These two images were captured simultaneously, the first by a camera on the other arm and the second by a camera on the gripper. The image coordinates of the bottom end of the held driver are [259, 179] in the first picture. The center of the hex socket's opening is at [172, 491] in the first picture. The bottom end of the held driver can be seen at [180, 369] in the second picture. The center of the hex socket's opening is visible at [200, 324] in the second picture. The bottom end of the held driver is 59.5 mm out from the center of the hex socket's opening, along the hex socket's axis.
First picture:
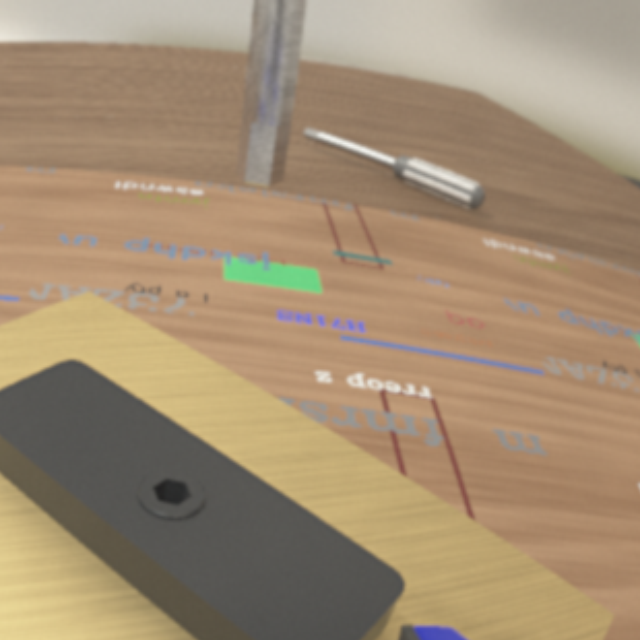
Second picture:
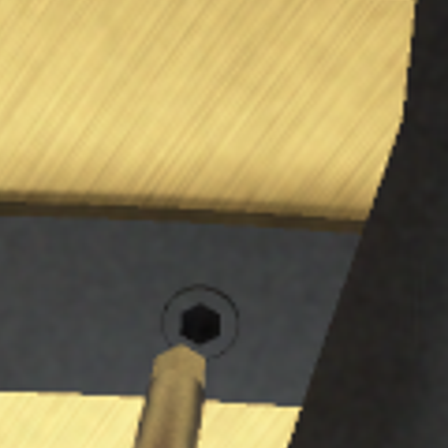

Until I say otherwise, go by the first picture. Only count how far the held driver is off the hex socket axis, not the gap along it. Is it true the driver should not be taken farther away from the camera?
Yes
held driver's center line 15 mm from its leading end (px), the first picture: [270, 87]
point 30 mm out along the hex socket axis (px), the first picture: [189, 359]
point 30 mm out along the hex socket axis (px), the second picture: [188, 379]
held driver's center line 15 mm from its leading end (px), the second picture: [172, 411]
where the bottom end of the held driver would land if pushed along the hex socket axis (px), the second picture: [206, 261]
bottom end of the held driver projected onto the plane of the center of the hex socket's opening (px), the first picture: [212, 468]
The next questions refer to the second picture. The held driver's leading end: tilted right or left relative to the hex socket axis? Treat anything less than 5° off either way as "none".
none
